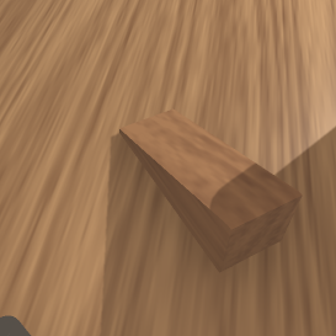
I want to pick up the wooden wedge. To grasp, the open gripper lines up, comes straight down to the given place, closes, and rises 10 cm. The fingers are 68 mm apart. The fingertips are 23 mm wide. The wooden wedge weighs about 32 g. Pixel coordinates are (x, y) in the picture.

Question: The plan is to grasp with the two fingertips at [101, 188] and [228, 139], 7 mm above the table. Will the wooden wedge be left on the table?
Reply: No
